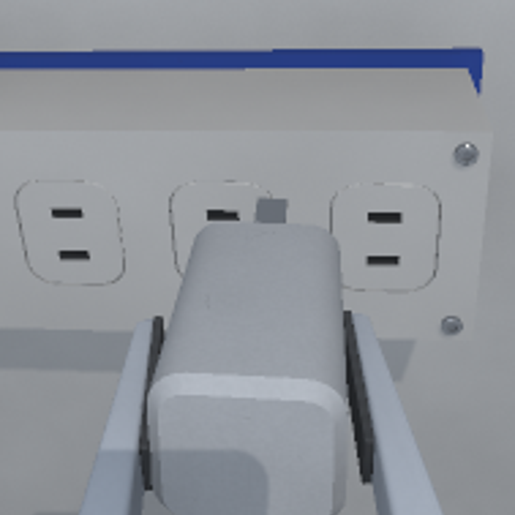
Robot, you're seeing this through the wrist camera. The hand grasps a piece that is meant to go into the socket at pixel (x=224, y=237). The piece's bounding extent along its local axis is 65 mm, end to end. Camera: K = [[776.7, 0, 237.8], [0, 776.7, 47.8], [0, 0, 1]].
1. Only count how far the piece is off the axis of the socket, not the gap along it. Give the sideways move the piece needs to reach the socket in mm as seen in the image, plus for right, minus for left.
-10.7 mm
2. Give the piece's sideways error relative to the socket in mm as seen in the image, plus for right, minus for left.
+10.7 mm
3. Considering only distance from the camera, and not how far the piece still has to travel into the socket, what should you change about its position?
Move it farther from the camera
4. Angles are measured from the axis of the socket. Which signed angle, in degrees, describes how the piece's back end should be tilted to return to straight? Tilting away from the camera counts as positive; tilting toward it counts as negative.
+8°
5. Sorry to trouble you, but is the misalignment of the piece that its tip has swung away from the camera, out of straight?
Yes
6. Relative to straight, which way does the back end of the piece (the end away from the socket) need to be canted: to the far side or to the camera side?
Far side
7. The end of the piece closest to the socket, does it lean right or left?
It leans right.
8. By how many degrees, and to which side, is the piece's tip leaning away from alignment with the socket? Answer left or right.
2 degrees, right
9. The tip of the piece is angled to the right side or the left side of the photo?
It is angled to the right side.
